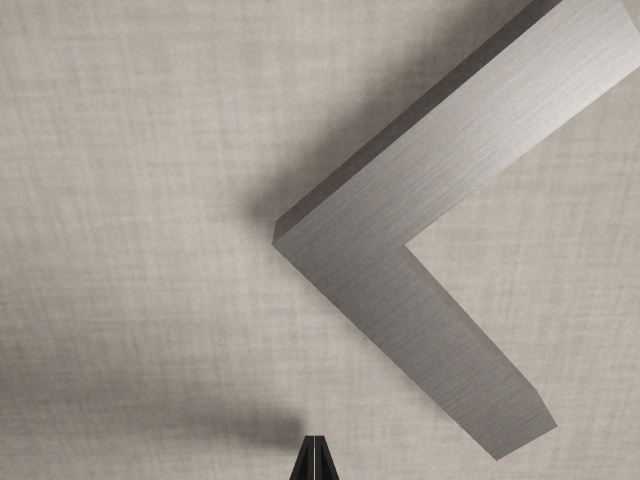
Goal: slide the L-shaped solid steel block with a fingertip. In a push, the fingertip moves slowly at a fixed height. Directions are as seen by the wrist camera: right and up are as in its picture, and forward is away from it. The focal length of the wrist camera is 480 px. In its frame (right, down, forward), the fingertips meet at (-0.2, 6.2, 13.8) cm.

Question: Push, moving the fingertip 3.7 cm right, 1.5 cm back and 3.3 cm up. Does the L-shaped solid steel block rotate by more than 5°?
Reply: Yes
